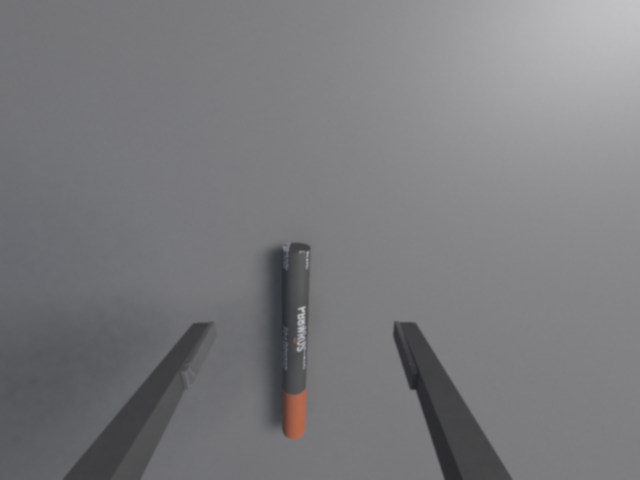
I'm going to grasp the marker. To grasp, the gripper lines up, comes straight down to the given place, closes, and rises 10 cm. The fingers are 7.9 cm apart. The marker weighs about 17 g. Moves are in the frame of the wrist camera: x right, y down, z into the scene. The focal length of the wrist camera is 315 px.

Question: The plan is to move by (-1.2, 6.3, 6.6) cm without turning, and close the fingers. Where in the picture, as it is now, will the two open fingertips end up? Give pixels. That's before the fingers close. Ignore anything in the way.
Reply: (231, 396) and (351, 396)

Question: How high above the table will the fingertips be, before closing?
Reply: 1.6 cm

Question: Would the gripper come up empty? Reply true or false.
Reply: true

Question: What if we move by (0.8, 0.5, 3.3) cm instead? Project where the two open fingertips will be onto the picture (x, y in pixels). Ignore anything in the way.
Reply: (250, 320) and (393, 320)

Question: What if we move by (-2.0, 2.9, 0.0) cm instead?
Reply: (171, 392) and (348, 392)

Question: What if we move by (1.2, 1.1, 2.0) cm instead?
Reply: (251, 340) and (407, 339)

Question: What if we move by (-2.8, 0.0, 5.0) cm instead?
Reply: (198, 305) and (328, 304)
